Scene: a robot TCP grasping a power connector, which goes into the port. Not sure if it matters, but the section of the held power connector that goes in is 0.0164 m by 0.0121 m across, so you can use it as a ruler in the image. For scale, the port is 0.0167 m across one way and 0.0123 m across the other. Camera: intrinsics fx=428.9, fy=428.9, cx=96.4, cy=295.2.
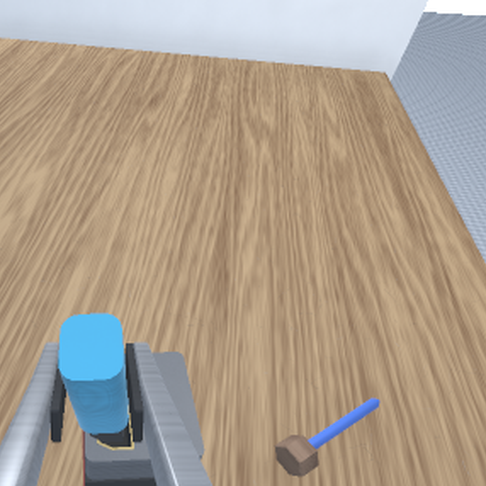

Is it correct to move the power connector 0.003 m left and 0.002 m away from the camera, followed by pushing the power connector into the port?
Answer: No. That move goes the wrong way. Swing the power connector's upper end 5 deg right and 8 deg away from the camera, pivoting on its tip. Twist it 3 deg counterclockwise, as seen from its upper end. Shift the power connector 0.003 m right and 0.002 m away from the camera. Then slide it straight in.
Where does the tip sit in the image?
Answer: (106, 420)
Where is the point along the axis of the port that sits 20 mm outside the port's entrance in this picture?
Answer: (115, 401)
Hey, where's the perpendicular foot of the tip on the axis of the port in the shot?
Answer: (114, 415)
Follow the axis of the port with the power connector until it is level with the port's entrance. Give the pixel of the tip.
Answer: (106, 431)
